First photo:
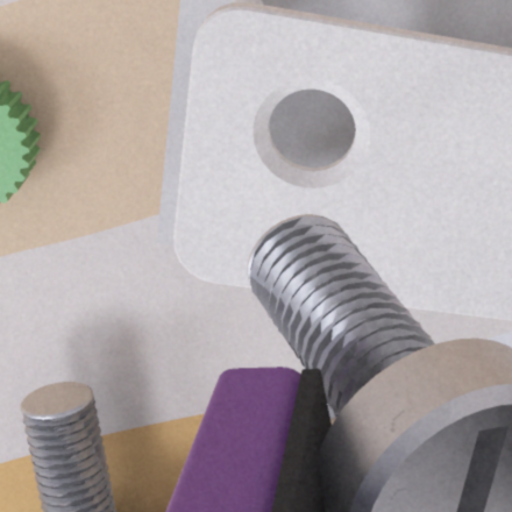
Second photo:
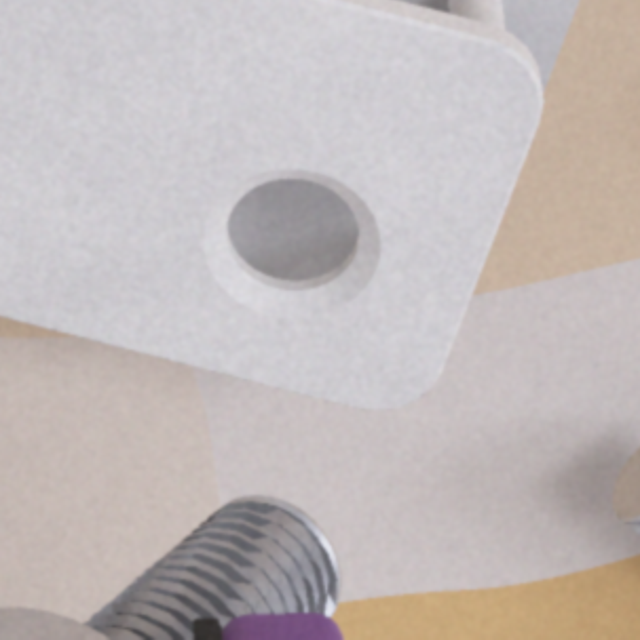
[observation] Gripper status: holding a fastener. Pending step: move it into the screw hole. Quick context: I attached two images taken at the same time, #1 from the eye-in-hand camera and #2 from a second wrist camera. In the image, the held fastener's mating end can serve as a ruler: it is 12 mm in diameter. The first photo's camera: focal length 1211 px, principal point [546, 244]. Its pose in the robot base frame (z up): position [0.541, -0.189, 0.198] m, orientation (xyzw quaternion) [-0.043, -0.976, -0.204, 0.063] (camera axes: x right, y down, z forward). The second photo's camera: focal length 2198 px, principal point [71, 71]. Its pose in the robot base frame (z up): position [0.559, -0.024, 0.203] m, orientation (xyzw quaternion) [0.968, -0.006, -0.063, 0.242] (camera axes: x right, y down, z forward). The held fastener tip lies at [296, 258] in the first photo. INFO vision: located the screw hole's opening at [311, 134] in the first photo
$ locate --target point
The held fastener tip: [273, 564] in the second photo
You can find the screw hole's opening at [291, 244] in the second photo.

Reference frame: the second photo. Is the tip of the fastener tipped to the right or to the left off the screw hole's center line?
right

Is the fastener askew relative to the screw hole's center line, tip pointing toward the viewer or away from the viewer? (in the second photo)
away

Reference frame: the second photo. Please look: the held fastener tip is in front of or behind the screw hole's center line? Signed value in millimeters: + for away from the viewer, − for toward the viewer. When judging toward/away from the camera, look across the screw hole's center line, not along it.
0.2
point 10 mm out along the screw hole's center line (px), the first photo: [309, 157]
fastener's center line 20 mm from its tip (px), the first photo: [373, 363]
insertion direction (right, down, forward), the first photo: [-0.14, -0.39, 0.91]
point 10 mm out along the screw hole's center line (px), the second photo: [288, 305]
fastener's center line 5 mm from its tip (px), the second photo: [244, 592]
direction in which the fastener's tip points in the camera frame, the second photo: [0.50, -0.22, 0.84]
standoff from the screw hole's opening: 44.6 mm
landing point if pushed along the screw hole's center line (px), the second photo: [291, 246]
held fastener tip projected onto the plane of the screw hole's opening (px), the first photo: [311, 133]
